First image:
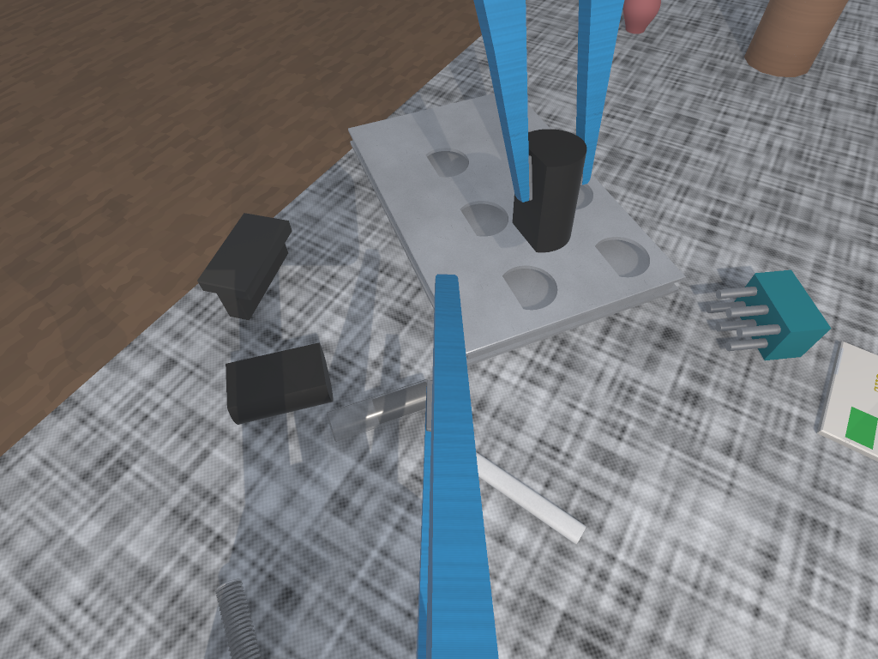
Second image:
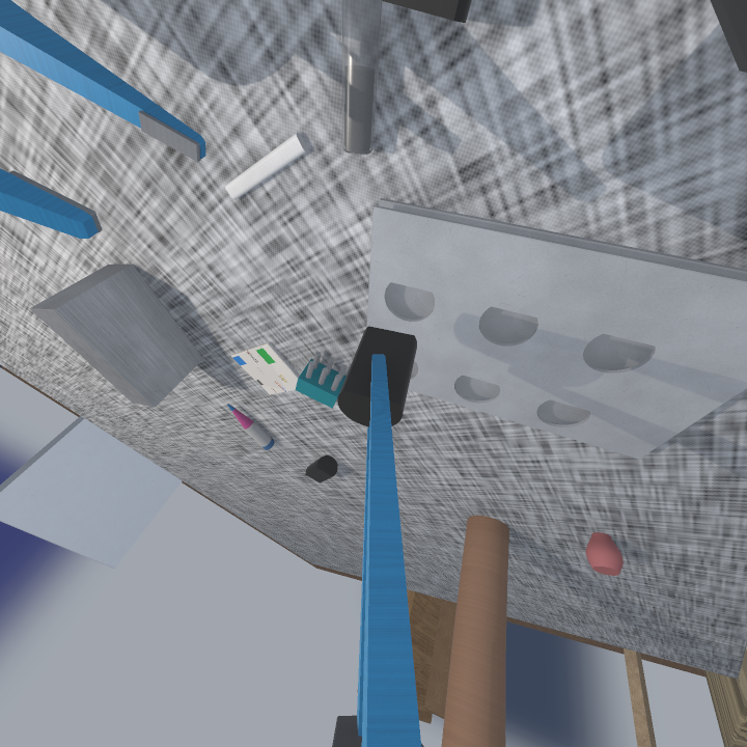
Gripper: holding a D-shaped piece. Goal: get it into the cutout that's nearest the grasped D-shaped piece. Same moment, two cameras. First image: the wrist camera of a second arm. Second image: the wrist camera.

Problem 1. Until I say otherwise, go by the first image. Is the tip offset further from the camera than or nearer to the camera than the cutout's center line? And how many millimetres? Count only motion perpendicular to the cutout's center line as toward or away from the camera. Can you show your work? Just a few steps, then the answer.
The first image: tip at x=539, y=232, cutout at x=528, y=287
The second image: tip at x=389, y=342, cutout at x=409, y=300
Let g be the gap along the axis, d the offset away from the first image's camera, and s the offset to the right in the first image
s ≈ 0.1 mm
In the first image it looks 26.1 mm out along the axis: 0.66 g + 0.75 d = 26.1
In the second image it looks -0.2 mm across the axis (right is positive): 0.91 d - 0.41 s = -0.2
Solving: g = 39.7 mm, d = -0.2 mm
Answer: nearer, 0.2 mm
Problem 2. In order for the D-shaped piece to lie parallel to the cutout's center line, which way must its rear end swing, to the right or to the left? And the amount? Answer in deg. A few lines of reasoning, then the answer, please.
Tip at x=539, y=232
30 mm back along its center line: x=546, y=176
If it were straight, that would be at x=550, y=179
The difference has a component of 4.3 px to the left
At about 2.4 px/mm, that's 4.3 / 2.4 = 1.8 mm
Its rear end leans asin(1.8 / 30) = 3° that way, so its tip points to the right
Answer: right, 3°
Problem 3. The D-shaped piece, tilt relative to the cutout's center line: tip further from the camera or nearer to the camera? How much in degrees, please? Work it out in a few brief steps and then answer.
Tip at x=539, y=232
30 mm back along its center line: x=546, y=176
If it were straight, that would be at x=550, y=179
The difference has a component of 3.3 px further from the camera
At about 1.51 px/mm, that's 3.3 / 1.51 = 2.2 mm
Its rear end leans asin(2.2 / 30) = 4° that way, so its tip points nearer to the camera
Answer: nearer, 4°
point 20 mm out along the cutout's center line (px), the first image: x=533, y=261
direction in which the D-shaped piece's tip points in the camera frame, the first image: [0.06, 0.64, 0.76]
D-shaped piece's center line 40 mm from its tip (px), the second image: x=371, y=402
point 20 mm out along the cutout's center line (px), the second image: x=400, y=320
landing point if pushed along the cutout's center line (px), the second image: x=408, y=300
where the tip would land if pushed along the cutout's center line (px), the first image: x=528, y=287
